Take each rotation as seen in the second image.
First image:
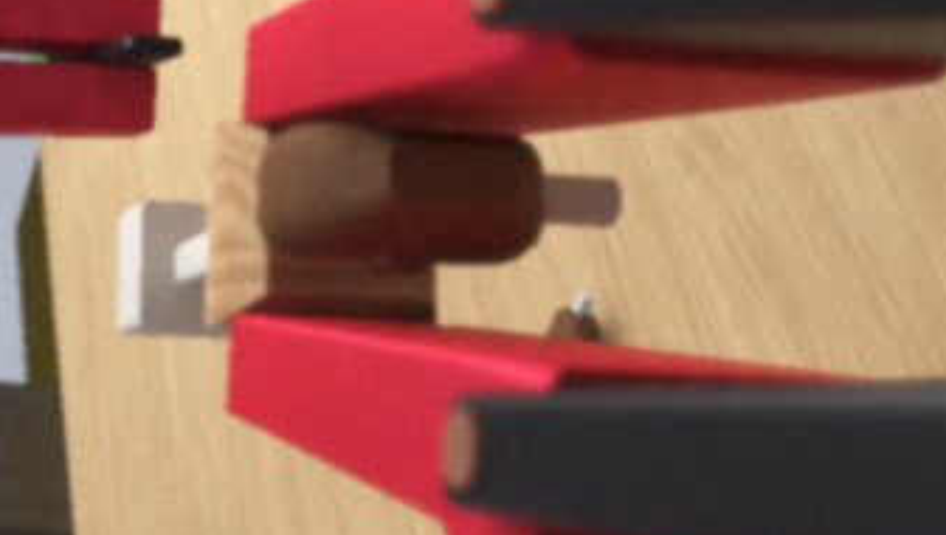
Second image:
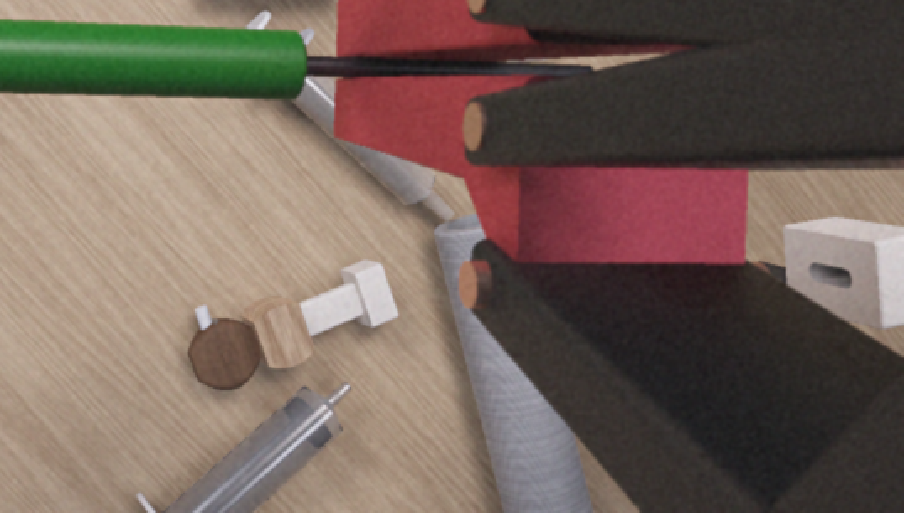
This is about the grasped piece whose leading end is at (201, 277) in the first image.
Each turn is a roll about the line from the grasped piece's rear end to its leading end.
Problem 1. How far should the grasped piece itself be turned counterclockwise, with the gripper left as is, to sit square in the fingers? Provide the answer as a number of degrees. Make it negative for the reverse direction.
0
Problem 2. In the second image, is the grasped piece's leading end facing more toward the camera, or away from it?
toward
